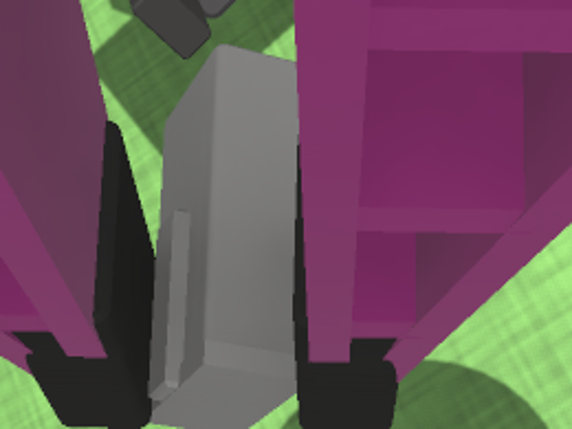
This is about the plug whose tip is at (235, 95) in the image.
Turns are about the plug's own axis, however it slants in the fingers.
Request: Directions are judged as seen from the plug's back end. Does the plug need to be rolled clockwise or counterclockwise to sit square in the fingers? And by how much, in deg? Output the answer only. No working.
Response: 24 degrees counterclockwise
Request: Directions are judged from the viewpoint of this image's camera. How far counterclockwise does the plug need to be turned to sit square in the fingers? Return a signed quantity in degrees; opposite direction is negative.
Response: 24
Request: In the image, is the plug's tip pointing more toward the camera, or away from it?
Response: away
